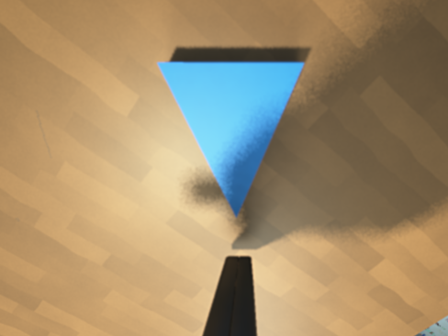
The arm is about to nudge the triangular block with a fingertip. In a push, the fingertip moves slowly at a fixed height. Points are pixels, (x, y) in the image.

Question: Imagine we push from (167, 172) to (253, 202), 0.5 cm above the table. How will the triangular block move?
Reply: It slides, and turns counterclockwise by about 20° (seen from above).
